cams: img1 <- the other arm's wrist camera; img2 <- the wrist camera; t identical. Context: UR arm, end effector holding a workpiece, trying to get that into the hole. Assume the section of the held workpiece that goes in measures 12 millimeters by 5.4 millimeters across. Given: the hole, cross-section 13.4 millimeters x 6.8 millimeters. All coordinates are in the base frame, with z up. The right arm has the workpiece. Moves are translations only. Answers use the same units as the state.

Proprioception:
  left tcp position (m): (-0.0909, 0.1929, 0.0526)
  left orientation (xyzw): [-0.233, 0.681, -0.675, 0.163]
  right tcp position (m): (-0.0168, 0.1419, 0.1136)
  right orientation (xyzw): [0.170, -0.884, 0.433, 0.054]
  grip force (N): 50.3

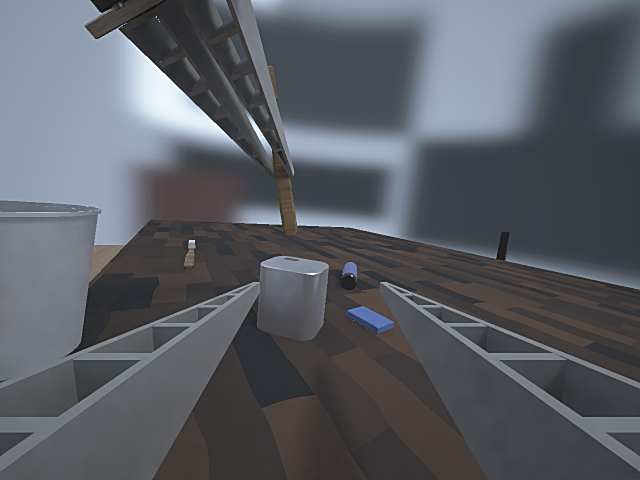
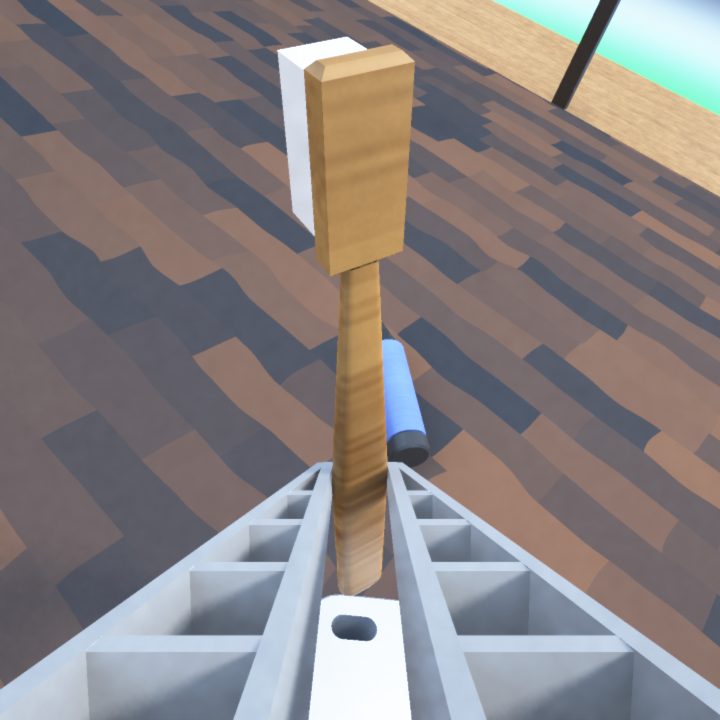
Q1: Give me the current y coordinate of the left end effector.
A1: 0.1929
